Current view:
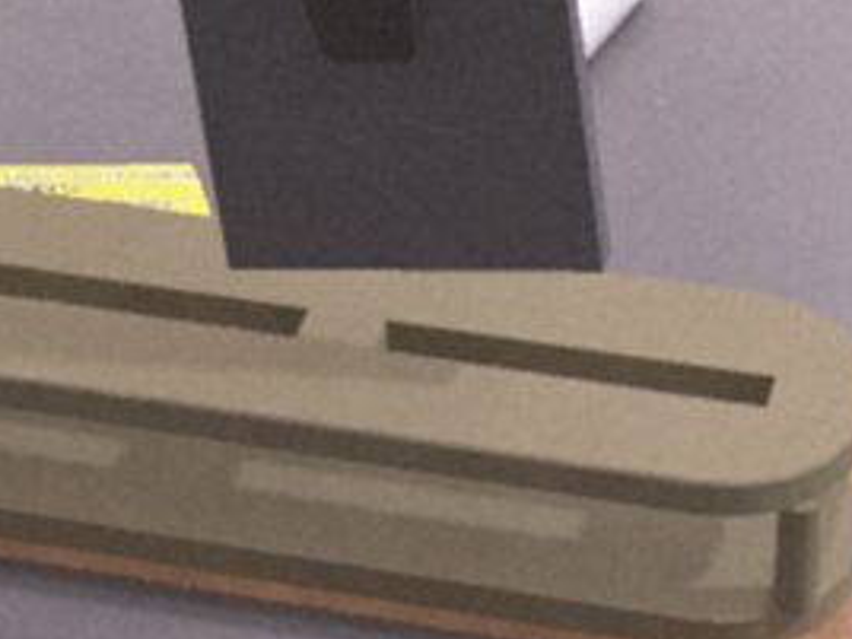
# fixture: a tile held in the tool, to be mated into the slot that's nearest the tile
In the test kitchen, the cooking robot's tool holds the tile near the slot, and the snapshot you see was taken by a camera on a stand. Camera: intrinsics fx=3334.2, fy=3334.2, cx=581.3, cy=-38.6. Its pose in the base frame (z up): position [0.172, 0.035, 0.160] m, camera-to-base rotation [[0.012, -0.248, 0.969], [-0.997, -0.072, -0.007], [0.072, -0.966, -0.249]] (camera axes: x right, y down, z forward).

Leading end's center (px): (418, 262)
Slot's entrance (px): (573, 363)
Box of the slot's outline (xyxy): [372, 319, 776, 409]
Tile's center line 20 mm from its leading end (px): (392, 100)
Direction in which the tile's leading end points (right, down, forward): [0.12, 0.91, 0.40]
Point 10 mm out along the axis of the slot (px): (573, 291)
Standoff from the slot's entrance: 11.7 mm
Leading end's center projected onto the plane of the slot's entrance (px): (420, 346)

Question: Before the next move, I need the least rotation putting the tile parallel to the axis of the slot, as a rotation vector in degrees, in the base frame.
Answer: [7, -8, 3]

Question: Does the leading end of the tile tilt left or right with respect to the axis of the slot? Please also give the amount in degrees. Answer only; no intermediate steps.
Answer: Right, 6.8 deg

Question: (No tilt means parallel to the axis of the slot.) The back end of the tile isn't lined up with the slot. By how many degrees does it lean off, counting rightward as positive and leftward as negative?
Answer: -6.8°

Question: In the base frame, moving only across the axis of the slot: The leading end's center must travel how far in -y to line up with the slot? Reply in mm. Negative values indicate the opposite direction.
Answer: 17.1

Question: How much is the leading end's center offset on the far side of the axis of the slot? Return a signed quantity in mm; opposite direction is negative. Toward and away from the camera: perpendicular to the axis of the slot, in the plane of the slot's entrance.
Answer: 3.4

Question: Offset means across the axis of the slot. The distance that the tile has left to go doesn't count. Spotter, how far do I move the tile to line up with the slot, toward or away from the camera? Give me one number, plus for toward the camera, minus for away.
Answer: +3.4 mm

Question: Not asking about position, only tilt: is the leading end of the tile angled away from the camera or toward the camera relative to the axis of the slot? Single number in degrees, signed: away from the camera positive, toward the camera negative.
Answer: -8.2

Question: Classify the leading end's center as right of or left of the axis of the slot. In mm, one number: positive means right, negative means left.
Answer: -16.9
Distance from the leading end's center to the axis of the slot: 17.3 mm
